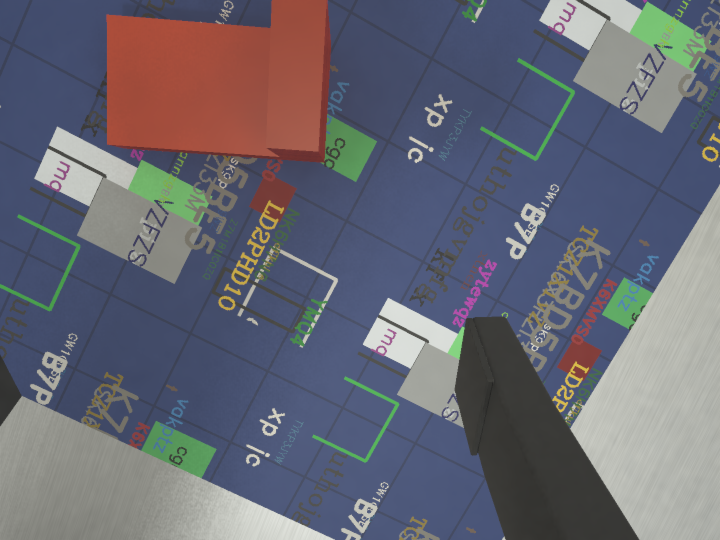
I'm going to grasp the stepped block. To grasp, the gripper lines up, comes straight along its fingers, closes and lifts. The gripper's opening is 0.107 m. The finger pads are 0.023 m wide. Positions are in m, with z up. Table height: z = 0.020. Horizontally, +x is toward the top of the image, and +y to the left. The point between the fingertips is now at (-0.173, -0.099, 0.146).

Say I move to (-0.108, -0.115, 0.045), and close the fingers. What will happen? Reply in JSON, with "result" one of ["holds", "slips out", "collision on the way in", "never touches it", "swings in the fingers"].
{"result": "holds"}
